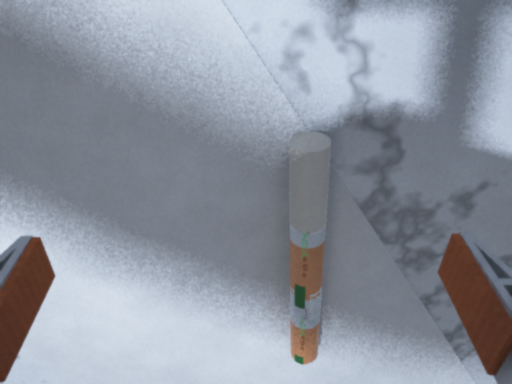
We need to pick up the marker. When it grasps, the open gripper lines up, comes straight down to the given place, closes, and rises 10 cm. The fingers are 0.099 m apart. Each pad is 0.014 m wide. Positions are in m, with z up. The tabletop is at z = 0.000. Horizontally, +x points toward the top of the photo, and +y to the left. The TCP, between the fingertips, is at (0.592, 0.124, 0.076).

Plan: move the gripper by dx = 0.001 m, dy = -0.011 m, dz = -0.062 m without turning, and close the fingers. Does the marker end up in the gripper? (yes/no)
no

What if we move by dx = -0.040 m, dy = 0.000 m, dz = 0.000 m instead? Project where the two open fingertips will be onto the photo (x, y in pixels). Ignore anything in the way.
(86, 350) and (409, 346)

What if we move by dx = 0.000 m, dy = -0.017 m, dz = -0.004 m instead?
(121, 245) and (502, 241)

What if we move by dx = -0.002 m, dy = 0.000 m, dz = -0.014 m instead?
(69, 226) and (423, 224)
